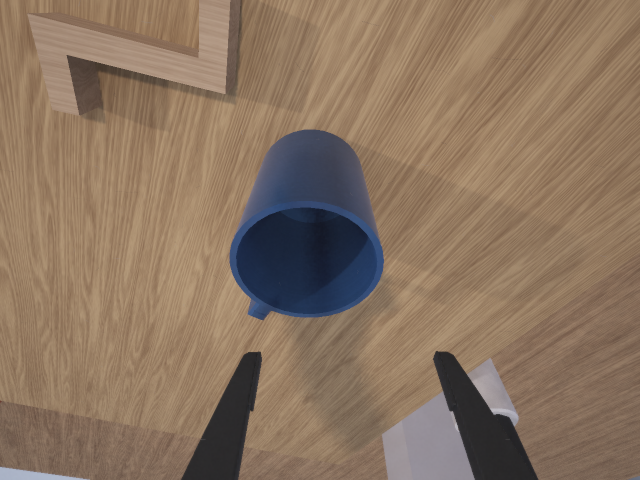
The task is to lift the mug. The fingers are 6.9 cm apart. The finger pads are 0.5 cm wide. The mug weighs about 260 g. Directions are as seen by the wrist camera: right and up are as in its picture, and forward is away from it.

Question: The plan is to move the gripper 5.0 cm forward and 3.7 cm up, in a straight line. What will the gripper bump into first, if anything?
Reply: Nothing
